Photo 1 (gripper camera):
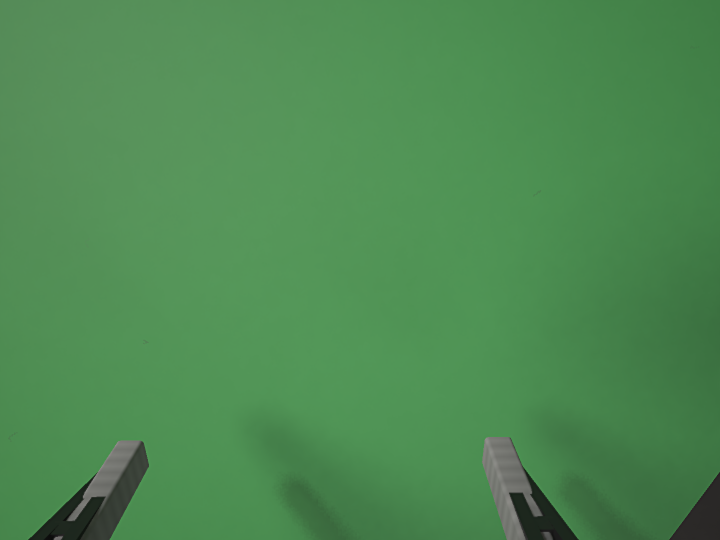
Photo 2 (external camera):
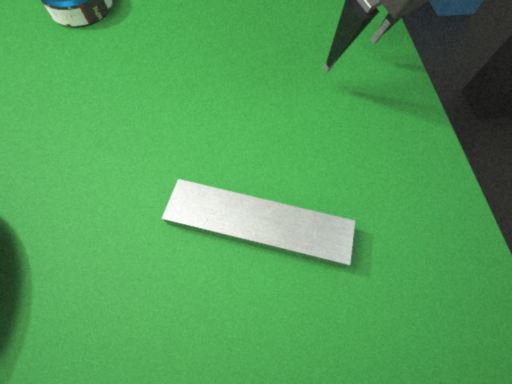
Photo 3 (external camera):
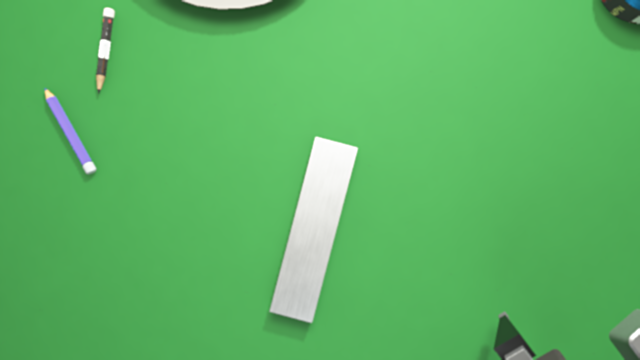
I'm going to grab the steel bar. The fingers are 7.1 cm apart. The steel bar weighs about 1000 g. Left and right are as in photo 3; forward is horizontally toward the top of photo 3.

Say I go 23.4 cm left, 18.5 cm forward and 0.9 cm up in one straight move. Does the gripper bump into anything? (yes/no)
no
